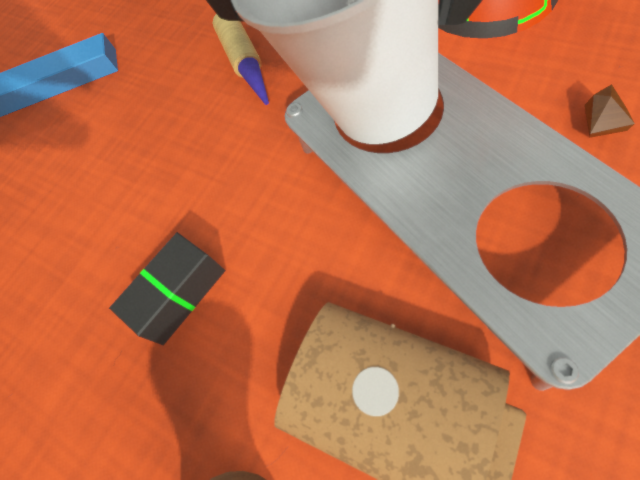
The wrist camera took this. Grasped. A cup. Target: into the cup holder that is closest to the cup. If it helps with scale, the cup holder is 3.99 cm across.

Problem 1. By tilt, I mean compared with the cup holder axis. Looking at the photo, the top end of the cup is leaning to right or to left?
left
